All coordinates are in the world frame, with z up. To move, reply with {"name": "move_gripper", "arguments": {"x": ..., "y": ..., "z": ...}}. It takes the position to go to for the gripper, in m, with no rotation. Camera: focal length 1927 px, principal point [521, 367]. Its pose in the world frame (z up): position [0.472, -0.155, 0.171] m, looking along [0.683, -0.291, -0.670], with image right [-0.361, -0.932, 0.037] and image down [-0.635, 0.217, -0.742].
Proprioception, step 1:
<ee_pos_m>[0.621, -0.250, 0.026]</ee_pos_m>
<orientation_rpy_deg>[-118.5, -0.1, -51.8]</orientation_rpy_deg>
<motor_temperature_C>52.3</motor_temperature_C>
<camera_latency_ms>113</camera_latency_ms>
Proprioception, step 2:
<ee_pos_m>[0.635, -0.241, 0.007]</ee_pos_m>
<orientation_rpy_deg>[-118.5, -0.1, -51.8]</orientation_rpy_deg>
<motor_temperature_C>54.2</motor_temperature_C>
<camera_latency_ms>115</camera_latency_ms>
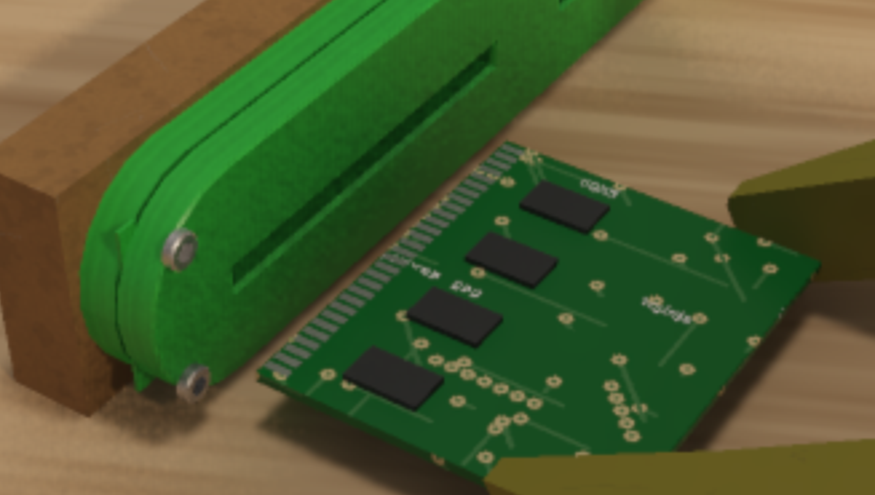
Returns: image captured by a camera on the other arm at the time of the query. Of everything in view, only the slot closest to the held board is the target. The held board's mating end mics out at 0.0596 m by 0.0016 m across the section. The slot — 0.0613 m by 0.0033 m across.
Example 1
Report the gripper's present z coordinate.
0.007 m
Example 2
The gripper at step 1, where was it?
[0.621, -0.250, 0.026]
